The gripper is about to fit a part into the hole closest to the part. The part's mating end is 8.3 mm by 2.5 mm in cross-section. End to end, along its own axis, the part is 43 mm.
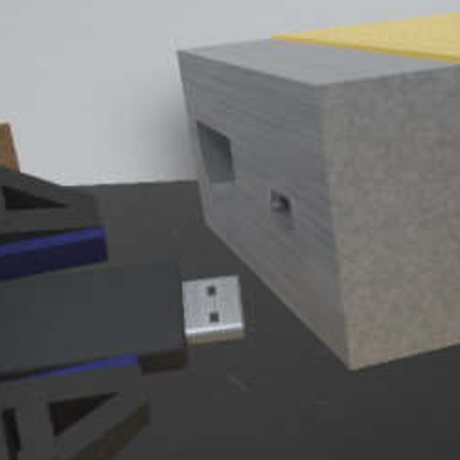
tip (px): (242, 305)
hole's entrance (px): (281, 205)
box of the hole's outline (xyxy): [270, 188, 292, 223]
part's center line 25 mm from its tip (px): (27, 333)
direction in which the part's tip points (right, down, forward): [0.98, -0.13, 0.12]
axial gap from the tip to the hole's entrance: 5.9 mm
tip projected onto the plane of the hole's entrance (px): (289, 295)
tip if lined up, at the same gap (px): (231, 214)

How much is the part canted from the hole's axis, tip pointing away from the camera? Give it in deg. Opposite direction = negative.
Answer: -13.1

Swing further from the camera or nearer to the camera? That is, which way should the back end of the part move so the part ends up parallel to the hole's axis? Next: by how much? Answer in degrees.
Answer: nearer, 13.1 degrees

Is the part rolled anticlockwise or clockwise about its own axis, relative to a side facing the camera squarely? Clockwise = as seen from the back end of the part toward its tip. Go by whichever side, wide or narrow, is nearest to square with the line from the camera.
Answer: anticlockwise

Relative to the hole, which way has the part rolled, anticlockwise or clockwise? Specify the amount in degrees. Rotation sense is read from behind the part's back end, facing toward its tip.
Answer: clockwise, 40.8 degrees

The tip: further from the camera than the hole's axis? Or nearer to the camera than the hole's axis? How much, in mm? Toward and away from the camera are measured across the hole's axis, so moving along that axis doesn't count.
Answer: further, 5.1 mm

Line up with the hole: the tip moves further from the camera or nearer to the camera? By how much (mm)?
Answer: nearer, 5.1 mm

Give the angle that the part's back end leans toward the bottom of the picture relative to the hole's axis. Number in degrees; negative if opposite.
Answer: -4.3

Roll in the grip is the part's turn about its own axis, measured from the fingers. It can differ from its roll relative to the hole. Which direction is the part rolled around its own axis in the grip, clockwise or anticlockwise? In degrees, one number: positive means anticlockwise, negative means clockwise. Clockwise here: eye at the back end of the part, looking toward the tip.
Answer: +0.8
